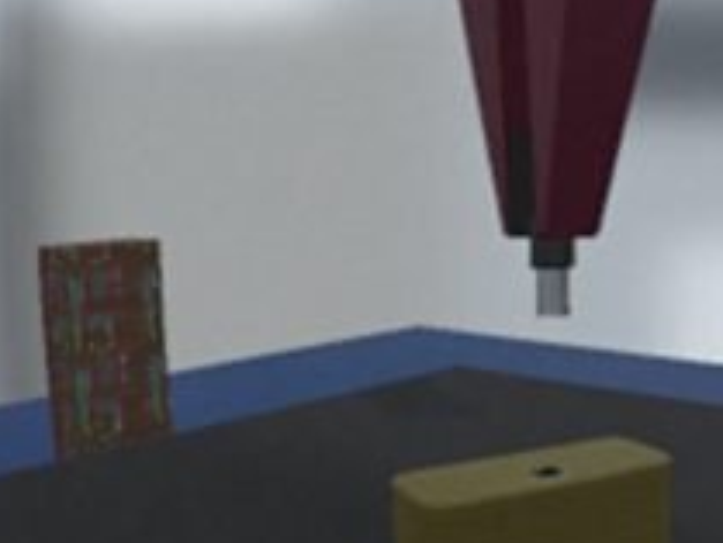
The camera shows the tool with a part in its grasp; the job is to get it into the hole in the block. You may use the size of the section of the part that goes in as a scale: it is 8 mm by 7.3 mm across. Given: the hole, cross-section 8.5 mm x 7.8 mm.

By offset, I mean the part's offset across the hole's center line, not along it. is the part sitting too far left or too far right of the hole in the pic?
too far right
